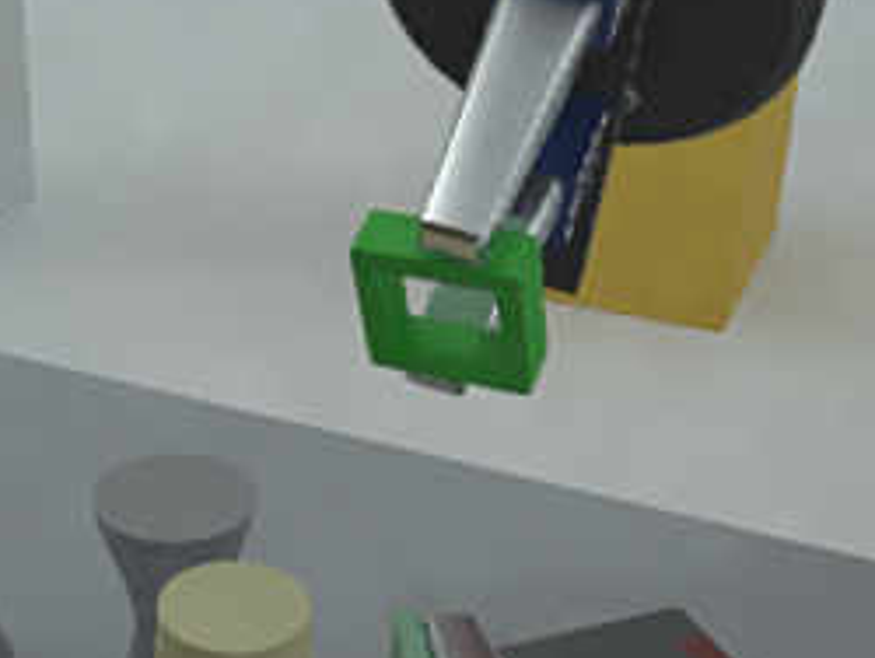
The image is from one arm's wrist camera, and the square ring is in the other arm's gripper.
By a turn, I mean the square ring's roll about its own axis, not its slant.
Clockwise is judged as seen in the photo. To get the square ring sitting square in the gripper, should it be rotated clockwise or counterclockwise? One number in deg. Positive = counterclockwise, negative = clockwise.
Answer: -11
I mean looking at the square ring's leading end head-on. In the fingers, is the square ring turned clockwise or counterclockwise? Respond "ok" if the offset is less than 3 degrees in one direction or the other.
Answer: counterclockwise
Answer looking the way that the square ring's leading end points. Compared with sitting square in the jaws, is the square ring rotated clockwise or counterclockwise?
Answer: clockwise
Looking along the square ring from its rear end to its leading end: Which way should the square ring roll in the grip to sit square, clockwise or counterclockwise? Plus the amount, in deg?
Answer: counterclockwise, 11 degrees
